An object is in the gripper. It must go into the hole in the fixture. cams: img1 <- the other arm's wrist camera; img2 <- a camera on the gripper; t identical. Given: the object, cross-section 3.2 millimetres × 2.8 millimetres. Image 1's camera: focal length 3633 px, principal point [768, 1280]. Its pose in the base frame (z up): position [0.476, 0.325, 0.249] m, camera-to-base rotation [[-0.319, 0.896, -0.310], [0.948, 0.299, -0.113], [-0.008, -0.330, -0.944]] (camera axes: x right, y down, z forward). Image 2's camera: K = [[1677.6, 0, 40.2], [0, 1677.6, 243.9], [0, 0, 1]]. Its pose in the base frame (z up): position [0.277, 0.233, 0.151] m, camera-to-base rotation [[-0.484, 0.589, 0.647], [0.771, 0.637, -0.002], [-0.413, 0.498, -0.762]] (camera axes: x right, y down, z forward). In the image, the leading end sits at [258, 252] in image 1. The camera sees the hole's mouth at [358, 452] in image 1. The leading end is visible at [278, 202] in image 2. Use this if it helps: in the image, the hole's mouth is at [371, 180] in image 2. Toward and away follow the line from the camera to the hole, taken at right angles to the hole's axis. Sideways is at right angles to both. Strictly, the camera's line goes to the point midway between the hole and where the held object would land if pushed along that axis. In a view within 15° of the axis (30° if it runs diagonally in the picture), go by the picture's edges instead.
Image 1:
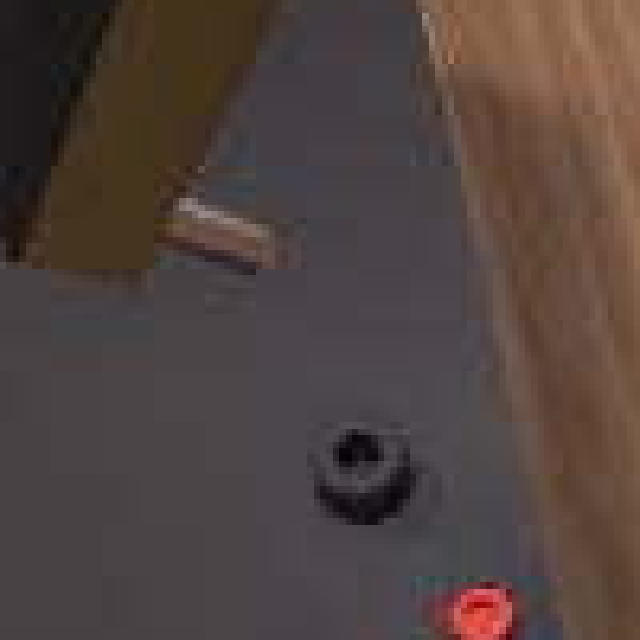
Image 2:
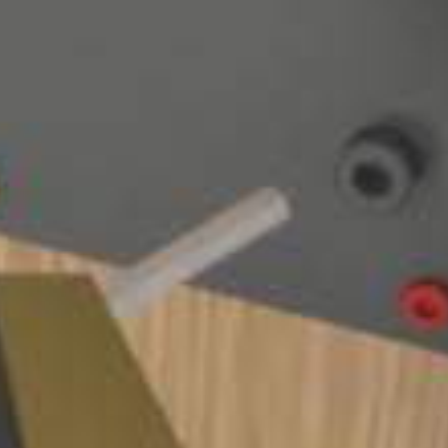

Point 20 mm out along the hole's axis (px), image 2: [303, 302]
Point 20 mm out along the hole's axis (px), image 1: [322, 285]
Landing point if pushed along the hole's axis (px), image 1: [290, 390]

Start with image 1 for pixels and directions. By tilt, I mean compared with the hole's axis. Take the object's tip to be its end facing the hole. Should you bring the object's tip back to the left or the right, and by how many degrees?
The left, 31°

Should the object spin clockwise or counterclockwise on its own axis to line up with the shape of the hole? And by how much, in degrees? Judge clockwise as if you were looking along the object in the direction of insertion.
Hard to tell from this view: probably between 37° clockwise and 7° clockwise. I'd look again from closer, or from another side.
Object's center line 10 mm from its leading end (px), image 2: [175, 263]

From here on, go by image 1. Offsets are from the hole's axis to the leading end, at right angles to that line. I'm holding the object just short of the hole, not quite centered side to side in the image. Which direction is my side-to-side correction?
Rightward.
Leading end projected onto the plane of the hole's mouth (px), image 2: [337, 109]

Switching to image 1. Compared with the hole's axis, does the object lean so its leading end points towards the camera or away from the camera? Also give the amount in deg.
14° away

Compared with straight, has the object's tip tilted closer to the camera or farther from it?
Farther from the camera.

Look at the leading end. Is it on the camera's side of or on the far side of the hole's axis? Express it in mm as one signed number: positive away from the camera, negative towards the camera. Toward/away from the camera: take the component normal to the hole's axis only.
6.1

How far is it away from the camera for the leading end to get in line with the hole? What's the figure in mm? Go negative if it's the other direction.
-6.1

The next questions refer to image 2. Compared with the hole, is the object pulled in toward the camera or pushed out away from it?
Pulled in

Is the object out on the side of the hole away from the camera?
No

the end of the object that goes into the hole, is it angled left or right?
right

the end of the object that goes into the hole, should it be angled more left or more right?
left

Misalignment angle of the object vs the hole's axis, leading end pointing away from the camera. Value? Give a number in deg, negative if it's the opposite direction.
-24
